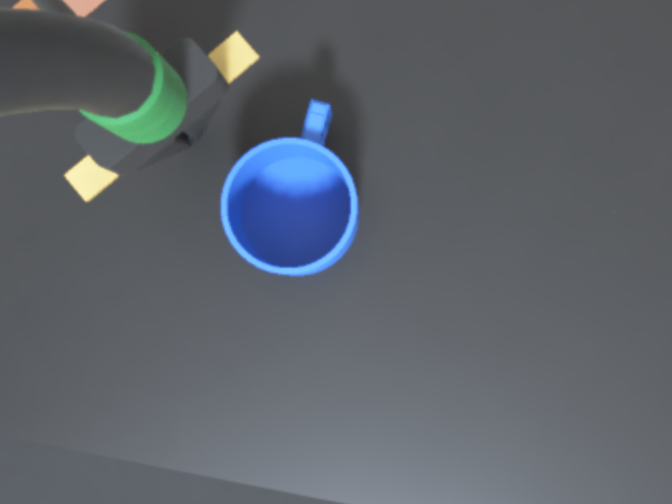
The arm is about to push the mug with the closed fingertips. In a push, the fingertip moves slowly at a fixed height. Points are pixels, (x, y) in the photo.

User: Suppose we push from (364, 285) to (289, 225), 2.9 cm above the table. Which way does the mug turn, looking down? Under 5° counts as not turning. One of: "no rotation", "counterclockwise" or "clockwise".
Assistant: clockwise
